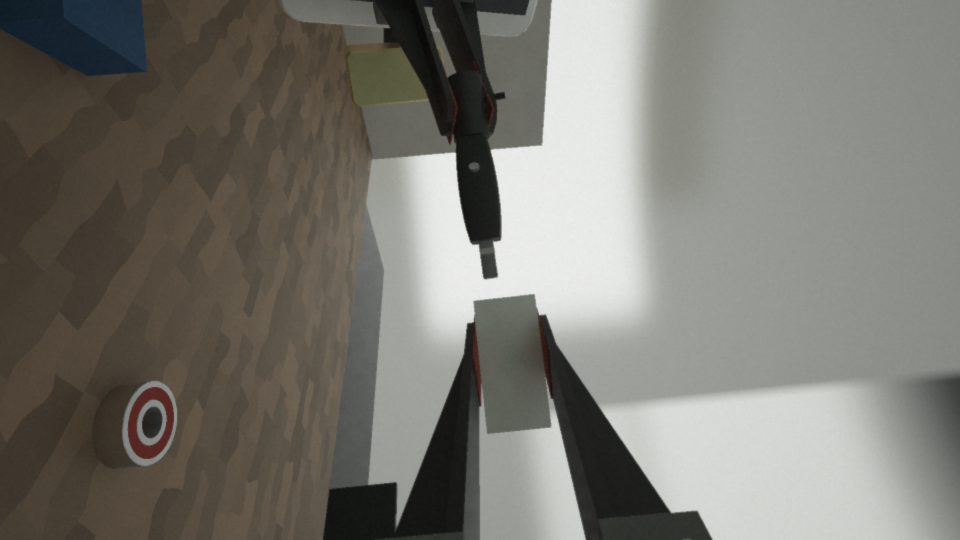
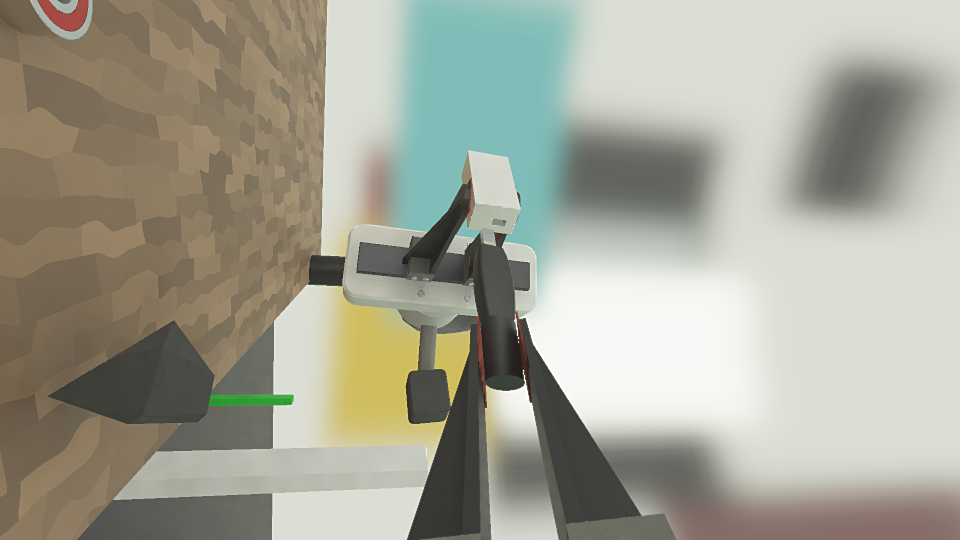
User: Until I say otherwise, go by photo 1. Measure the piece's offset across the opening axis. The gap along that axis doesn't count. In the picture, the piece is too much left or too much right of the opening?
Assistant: Too much left

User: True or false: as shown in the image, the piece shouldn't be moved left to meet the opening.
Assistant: True

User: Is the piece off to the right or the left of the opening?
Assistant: It's off to the left.
